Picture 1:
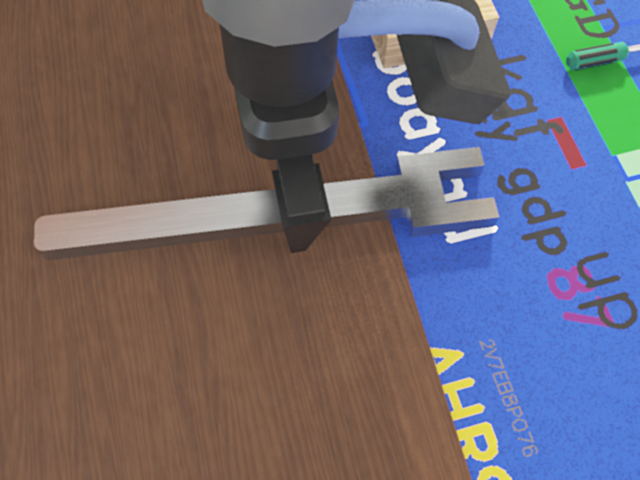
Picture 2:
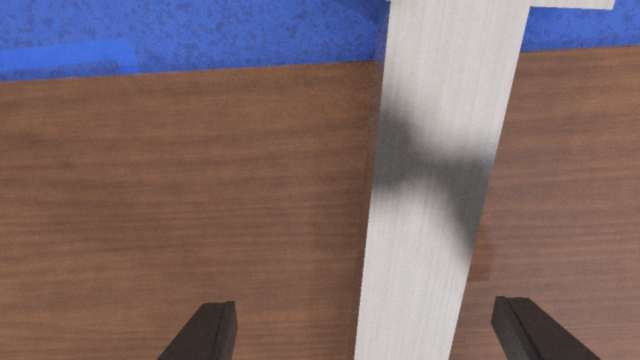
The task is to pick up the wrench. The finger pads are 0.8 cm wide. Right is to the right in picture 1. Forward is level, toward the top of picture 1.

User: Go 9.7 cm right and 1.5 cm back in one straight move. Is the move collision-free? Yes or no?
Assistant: No
